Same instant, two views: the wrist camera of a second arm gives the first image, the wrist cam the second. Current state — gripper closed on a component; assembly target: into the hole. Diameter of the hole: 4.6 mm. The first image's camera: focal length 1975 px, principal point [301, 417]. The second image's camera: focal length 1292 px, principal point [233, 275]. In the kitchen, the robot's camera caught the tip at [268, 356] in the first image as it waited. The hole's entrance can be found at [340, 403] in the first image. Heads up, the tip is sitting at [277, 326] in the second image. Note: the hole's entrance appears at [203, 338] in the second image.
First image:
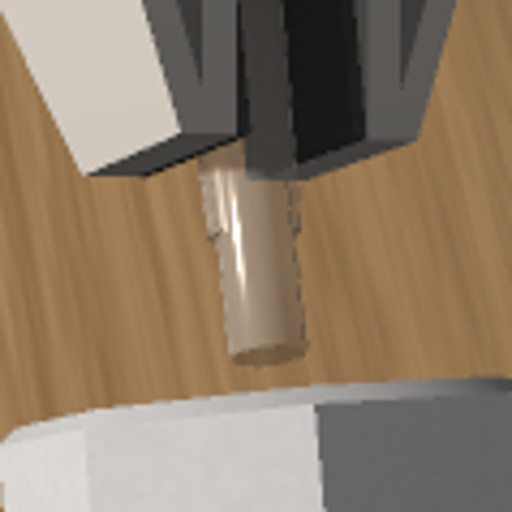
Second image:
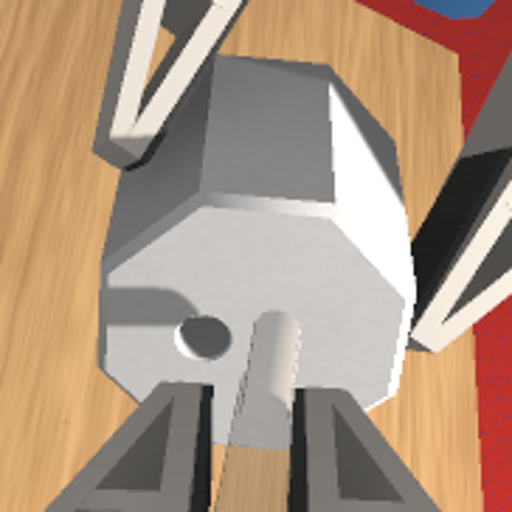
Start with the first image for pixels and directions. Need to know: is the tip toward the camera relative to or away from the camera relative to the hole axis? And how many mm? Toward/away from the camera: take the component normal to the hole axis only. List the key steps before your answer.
The first image: tip at [268, 356], hole at [340, 403]
The second image: tip at [277, 326], hole at [203, 338]
Let g be the gap along the axis, d the offset away from the first image's camera, and s the offset to the right in the first image
s ≈ -3.5 mm
In the first image it looks 2.7 mm out along the axis: 1.0 g - 0.06 d = 2.7
In the second image it looks -1.6 mm out along the axis: 0.6 g + 0.7 d - 0.39 s = -1.6
Solving: g = 2.3 mm, d = -6.2 mm
=> Toward, 6.2 mm

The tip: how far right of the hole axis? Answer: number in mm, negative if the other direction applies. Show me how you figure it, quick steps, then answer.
Tip at [268, 356], hole at [340, 403]
Gap along the axis ≈ 2.4 mm
Pushed straight in, it lands at [273, 402]
Its miss has a component of 67.2 px left
Scale that way ≈ 19.0 px/mm
Offset = 67.2 / 19.0 = 3.5 mm
=> -3.5

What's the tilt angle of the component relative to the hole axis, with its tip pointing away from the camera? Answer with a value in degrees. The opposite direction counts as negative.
-11

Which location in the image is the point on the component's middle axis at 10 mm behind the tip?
[248, 173]

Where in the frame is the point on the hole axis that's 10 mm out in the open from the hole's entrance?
[323, 221]

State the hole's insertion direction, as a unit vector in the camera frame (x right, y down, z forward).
[0.09, 0.99, -0.05]

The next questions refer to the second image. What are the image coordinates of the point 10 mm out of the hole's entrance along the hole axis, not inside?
[196, 411]

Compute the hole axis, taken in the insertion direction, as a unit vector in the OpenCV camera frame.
[0.04, -0.56, 0.83]

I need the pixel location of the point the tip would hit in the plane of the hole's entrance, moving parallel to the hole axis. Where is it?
[277, 310]

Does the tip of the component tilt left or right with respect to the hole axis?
Right

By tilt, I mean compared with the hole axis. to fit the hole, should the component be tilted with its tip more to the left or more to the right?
left

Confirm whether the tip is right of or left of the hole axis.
Right
